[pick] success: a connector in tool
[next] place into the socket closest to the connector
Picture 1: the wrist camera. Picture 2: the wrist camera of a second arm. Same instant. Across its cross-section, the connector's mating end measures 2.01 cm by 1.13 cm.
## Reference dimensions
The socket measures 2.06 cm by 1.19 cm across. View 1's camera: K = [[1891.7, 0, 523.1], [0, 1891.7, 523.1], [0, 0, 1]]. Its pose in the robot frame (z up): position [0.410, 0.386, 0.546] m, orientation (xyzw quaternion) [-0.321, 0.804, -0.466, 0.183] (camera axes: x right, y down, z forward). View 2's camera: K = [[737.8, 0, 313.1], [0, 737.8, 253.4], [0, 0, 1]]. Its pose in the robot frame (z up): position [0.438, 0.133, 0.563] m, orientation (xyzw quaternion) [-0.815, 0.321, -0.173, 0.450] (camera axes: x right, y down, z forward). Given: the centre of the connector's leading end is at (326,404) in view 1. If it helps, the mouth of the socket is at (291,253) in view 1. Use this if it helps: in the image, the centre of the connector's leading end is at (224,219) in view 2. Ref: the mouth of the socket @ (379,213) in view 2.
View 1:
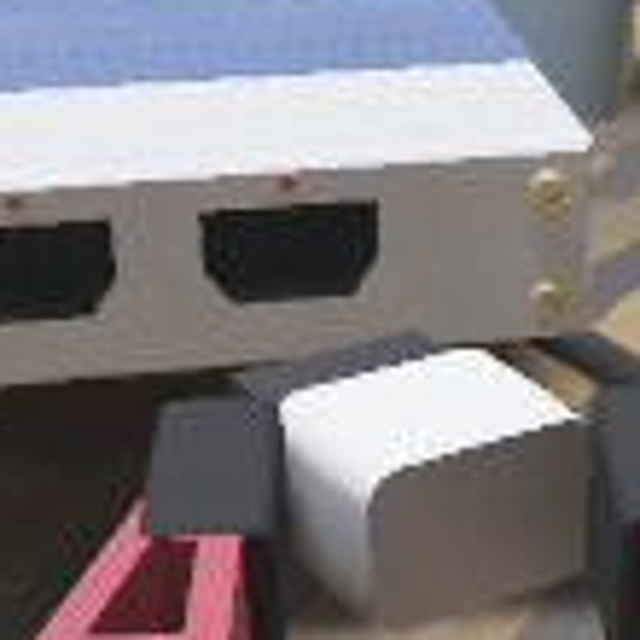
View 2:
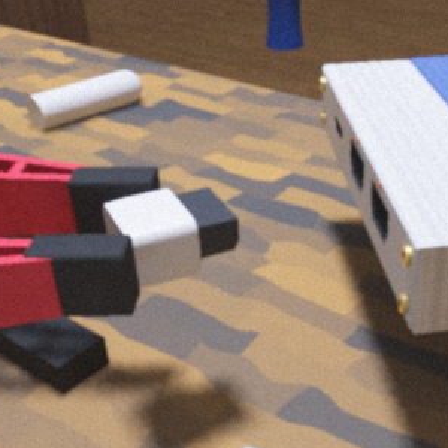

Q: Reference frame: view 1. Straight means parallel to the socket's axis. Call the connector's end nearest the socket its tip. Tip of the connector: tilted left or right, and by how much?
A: Left by 20°
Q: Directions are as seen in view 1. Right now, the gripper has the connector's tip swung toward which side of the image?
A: Left
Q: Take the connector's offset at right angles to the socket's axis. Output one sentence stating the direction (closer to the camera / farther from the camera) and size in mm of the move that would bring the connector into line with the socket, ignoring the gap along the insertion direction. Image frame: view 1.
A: Move it 1 mm farther from the camera.
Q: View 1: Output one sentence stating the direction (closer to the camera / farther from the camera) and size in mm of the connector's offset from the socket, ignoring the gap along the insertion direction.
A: The connector is 1 mm closer to the camera.
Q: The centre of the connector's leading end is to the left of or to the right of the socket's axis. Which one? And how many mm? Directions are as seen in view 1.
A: 1 mm left
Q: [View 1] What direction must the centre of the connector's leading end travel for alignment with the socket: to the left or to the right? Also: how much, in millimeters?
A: 1 mm right
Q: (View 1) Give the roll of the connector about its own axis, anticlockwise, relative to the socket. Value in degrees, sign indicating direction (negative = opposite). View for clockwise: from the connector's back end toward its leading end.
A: 0
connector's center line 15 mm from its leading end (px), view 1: (402,462)
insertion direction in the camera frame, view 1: [-0.22, -0.49, 0.84]
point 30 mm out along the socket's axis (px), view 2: (272,222)
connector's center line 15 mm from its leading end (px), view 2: (171,233)
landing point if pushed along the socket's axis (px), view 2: (378,207)
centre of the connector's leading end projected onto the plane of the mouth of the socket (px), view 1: (278,245)
